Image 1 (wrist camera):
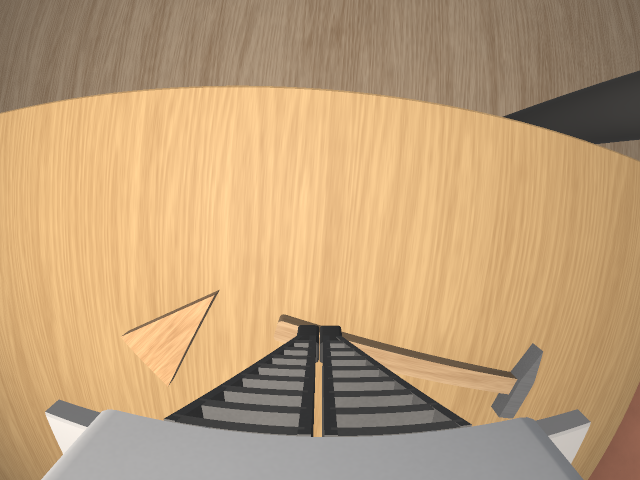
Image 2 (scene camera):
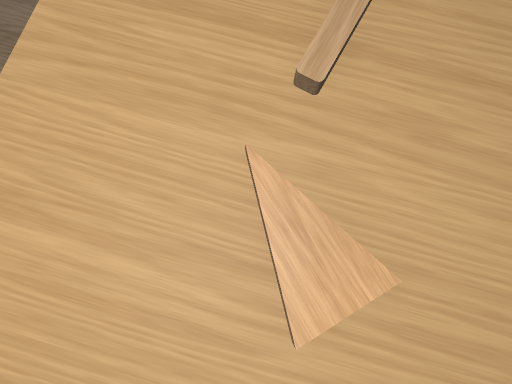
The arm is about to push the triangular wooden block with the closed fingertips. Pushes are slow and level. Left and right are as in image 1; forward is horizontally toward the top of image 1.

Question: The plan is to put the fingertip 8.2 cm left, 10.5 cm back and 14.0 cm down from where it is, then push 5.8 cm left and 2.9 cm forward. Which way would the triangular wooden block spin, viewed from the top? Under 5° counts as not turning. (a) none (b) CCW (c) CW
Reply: a
